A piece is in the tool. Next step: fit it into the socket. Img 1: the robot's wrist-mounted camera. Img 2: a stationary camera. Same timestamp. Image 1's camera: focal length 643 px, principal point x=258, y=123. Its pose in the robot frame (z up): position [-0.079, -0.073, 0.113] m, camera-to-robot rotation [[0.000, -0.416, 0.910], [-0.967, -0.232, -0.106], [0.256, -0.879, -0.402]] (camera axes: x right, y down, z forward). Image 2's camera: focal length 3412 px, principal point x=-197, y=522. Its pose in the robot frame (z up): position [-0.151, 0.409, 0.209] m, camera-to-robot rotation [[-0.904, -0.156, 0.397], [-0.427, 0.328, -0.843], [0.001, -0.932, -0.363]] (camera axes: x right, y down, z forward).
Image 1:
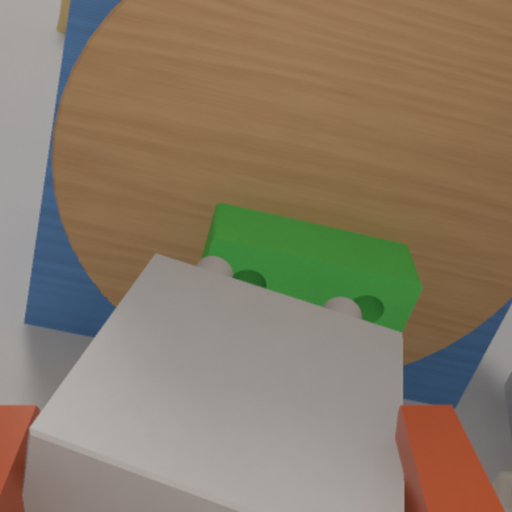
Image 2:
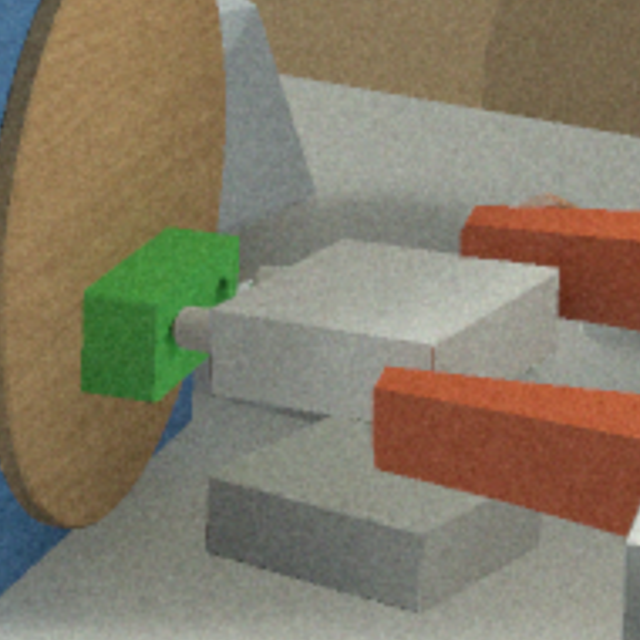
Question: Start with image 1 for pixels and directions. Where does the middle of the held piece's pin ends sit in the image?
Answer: x=277, y=291

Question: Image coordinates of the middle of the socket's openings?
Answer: x=307, y=297

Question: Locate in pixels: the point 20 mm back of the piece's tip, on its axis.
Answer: x=254, y=365

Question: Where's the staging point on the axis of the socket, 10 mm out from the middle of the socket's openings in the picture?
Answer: x=310, y=335

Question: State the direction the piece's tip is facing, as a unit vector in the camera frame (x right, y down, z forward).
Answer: [0.20, -0.30, 0.93]

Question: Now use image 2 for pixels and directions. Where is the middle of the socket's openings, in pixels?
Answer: x=197, y=317

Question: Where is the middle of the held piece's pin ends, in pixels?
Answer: x=222, y=305

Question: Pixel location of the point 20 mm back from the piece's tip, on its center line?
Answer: x=330, y=322

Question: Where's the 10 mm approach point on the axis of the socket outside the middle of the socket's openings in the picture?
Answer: x=256, y=325

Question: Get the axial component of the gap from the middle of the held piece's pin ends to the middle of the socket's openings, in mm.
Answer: 6.5

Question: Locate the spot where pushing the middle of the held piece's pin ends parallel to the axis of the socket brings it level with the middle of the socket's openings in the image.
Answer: x=184, y=300

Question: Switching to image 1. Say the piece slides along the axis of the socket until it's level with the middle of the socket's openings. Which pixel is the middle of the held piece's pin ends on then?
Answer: x=276, y=268

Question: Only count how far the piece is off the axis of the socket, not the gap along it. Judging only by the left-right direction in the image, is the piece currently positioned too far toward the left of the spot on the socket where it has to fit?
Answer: Yes

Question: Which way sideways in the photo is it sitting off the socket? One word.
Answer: left

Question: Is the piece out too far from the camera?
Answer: No

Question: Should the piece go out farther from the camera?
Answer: Yes

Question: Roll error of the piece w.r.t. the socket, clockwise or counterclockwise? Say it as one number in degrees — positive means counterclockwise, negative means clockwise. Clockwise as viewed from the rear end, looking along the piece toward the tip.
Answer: 2

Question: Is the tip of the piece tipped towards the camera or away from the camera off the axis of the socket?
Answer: Away

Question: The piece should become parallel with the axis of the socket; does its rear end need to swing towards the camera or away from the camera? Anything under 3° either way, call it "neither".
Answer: Away

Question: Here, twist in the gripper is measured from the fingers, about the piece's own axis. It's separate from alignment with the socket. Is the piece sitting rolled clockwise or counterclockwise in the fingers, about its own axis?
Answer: Clockwise
